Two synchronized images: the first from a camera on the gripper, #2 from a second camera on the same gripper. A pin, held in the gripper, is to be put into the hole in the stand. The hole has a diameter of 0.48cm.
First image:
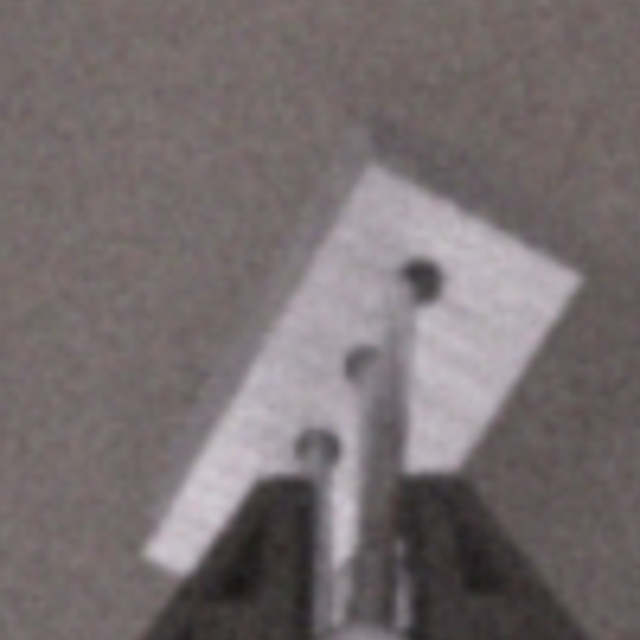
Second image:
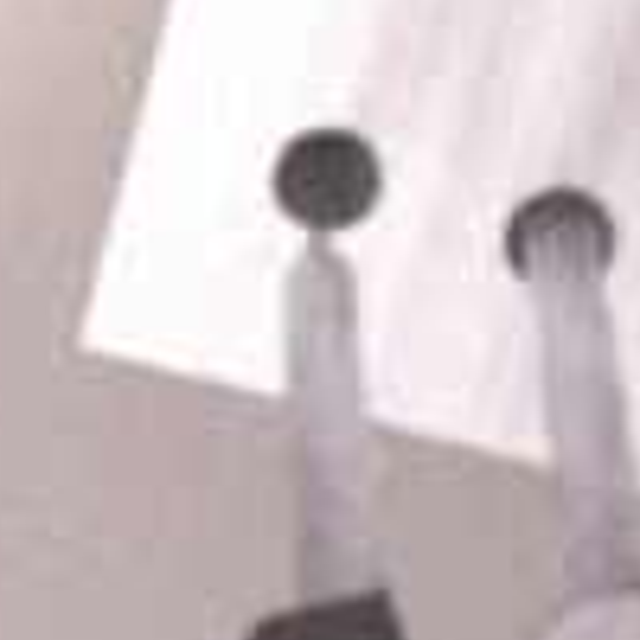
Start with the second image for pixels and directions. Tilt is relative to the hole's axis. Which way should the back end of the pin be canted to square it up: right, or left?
It should be canted left.
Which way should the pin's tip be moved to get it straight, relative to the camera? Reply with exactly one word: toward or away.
away
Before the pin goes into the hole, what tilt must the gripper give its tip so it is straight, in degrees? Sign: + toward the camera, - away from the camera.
-4°
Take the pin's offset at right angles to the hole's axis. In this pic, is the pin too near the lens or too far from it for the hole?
Too far
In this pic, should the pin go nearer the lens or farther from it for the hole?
Nearer
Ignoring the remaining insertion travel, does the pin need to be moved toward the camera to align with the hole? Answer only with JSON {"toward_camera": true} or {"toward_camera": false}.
{"toward_camera": true}
